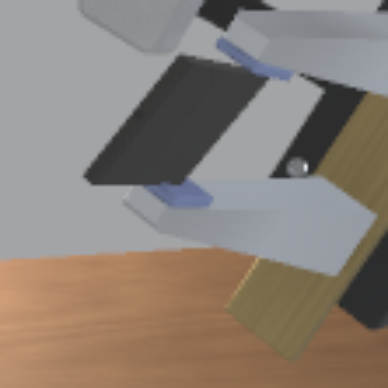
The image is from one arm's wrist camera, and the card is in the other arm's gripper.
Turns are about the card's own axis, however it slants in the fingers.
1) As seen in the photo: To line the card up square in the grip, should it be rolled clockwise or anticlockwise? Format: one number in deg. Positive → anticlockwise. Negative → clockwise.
8
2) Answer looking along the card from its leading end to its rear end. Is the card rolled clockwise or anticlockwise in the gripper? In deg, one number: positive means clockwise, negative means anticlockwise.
8
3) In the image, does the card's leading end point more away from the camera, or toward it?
toward
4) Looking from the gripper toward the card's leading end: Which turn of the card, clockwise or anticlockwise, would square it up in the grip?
clockwise
